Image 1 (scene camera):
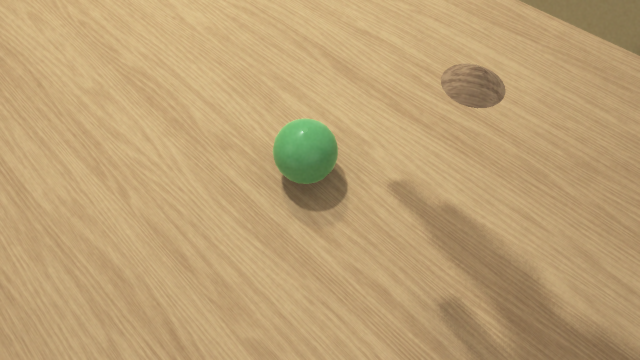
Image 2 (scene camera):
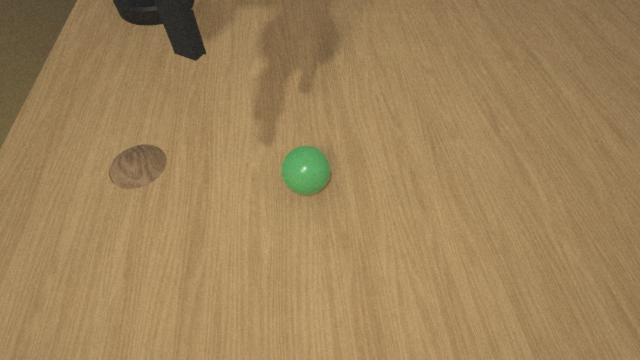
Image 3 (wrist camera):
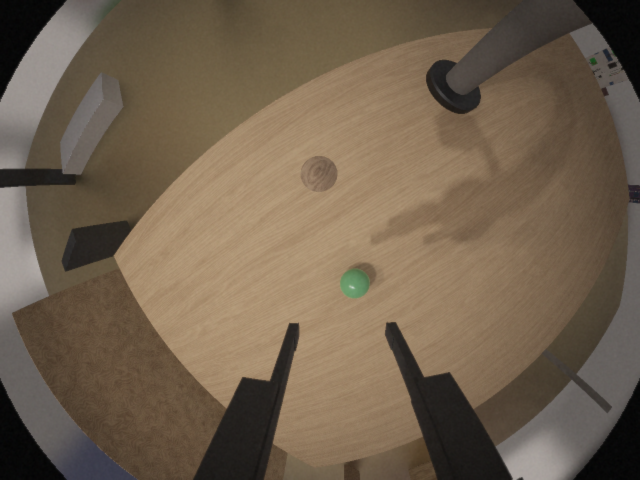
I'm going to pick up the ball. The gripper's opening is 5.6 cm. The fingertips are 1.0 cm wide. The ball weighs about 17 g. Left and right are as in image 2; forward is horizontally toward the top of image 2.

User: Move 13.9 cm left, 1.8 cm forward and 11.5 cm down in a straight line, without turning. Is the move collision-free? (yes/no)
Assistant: yes
